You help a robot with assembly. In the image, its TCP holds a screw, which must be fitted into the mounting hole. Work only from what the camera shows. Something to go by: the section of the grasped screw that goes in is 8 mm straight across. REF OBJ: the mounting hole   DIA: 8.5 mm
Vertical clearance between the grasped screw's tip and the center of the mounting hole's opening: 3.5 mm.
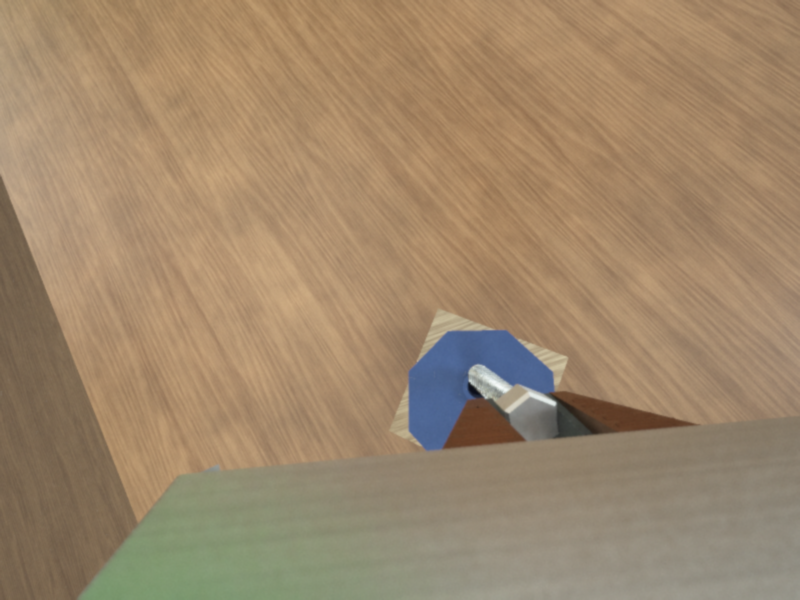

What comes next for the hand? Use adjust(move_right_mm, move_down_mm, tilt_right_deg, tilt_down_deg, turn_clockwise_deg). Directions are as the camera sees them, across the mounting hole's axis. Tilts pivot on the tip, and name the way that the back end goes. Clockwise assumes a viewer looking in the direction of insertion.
adjust(0.1, 4.3, -13, -13, 0)
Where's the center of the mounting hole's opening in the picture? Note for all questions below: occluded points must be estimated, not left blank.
(478, 387)
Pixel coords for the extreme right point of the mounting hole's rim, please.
(490, 387)
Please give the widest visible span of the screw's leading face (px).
21
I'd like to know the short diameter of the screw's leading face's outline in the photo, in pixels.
21
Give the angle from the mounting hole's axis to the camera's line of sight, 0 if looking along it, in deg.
2
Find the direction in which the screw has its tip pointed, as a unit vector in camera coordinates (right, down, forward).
[-0.05, -0.02, 1.00]
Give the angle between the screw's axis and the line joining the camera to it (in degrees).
20
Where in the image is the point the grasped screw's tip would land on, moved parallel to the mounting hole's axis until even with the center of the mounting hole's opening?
(478, 375)
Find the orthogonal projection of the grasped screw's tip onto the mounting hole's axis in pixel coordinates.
(479, 387)
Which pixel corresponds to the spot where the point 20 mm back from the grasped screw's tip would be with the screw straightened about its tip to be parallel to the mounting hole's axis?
(480, 375)
